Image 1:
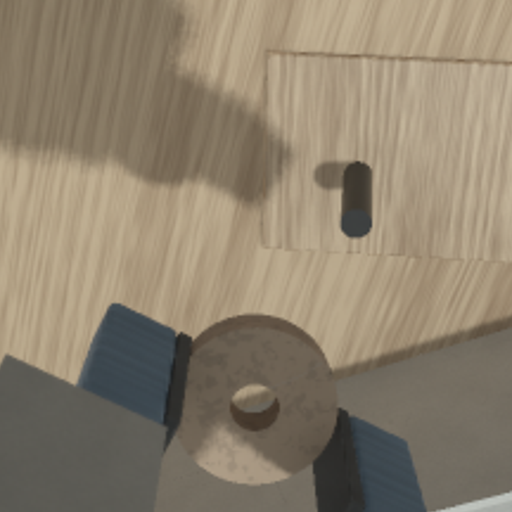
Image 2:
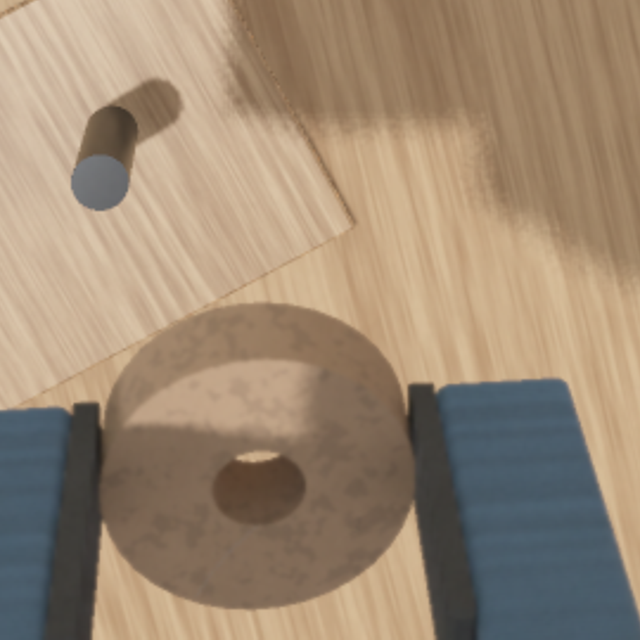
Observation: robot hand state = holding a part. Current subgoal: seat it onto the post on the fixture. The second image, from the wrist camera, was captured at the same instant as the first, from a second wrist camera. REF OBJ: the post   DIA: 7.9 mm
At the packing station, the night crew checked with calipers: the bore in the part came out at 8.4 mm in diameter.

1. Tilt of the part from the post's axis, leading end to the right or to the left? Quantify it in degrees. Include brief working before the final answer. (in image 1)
Leading end at (253, 390)
10 mm back along its center line: (255, 410)
If it were straight, that would be at (247, 423)
The difference has a component of 6.3 px to the right
At about 5.92 px/mm, that's 6.3 / 5.92 = 1.1 mm
Its tail end leans asin(1.1 / 10) = 6° that way, so its leading end points to the left
Answer: left, 6°
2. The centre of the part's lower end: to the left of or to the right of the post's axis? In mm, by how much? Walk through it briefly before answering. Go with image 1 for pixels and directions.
Leading end at (253, 390), post at (356, 224)
Gap along the axis ≈ 89.1 mm
Pushed straight on, it lands at (286, 185)
Its miss has a component of 72.5 px to the left
Scale that way ≈ 4.09 px/mm
Offset = 72.5 / 4.09 = 17.7 mm
Answer: left, 17.7 mm
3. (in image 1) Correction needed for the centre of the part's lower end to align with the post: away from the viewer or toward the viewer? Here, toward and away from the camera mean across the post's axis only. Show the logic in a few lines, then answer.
Image 1: leading end at (253, 390), post at (356, 224)
Image 2: leading end at (255, 426), post at (100, 182)
Let g be the gap along the axis, d the offset away from image 1's camera, and s the offset to the right in image 1
s ≈ -17.7 mm
In image 1 it looks 29.4 mm out along the axis: 0.43 g + 0.9 d + 0.07 s = 29.4
In image 2 it looks 19.2 mm out along the axis: 0.27 g - 0.75 d + 0.61 s = 19.2
Solving: g = 88.4 mm, d = -8.2 mm
Answer: away
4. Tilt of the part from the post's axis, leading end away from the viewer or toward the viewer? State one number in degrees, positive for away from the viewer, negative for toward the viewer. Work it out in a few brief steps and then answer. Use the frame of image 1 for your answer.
Leading end at (253, 390)
10 mm back along its center line: (255, 410)
If it were straight, that would be at (247, 423)
The difference has a component of 12.6 px toward the viewer
At about 4.81 px/mm, that's 12.6 / 4.81 = 2.6 mm
Its tail end leans asin(2.6 / 10) = 15° that way, so its leading end points away from the viewer
Answer: 15
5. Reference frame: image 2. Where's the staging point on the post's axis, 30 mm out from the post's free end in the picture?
(85, 247)
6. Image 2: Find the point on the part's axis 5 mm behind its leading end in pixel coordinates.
(257, 460)
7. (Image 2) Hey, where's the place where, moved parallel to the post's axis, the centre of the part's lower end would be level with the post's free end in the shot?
(244, 179)
